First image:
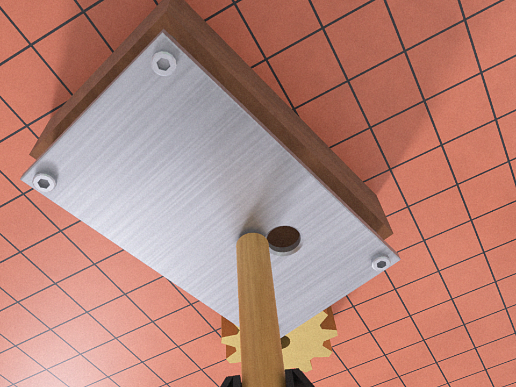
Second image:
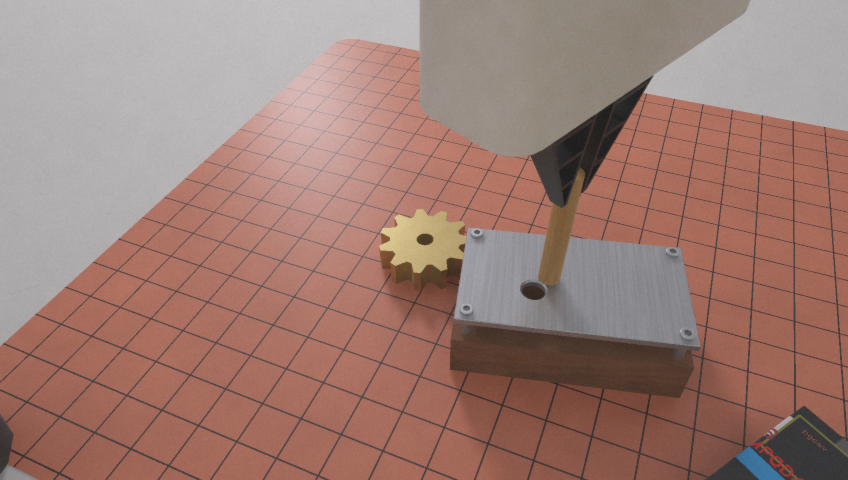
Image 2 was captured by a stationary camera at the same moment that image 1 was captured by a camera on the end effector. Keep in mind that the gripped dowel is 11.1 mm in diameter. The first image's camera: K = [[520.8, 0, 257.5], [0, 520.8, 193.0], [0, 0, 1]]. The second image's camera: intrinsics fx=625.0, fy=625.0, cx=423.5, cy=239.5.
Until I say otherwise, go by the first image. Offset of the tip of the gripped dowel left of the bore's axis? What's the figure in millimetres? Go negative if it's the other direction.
+10.9
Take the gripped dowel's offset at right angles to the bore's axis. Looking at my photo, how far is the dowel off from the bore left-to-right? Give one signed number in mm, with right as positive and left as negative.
-10.9 mm
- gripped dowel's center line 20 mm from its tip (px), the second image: x=555, y=249
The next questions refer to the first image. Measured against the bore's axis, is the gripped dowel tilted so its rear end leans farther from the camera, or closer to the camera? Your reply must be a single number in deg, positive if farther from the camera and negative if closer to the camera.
-1
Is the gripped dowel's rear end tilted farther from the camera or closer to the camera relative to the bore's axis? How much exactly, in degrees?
1 degree closer
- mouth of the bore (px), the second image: x=533, y=289
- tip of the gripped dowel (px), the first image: x=252, y=245
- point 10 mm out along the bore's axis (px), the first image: x=287, y=260
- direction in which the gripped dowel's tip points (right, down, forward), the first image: [-0.06, -0.55, 0.84]
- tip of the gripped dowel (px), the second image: x=549, y=277
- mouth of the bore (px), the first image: x=284, y=241
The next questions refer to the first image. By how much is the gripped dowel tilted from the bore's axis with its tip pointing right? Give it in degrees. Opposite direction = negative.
0
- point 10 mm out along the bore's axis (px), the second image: x=536, y=276
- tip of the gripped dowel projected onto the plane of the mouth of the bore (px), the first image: x=252, y=243
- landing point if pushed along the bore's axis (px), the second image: x=548, y=279
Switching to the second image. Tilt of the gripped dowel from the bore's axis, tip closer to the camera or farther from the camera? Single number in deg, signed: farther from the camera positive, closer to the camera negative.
+1
